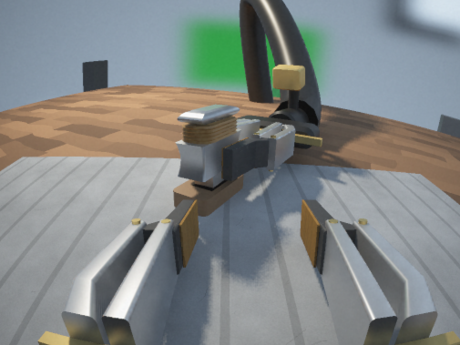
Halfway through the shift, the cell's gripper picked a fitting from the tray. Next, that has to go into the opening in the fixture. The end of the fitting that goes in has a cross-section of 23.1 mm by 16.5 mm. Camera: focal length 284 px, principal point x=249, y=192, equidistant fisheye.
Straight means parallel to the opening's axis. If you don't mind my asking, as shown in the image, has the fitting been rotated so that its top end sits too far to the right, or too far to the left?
Its top end sits 2° too far to the left.
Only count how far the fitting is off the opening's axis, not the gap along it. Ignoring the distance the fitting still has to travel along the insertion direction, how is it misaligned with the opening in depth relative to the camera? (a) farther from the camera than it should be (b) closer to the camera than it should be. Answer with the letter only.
b
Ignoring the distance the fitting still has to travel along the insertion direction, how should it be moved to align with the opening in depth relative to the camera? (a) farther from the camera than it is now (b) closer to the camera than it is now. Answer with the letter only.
a
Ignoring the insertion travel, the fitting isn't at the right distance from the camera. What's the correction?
Move it farther from the camera.
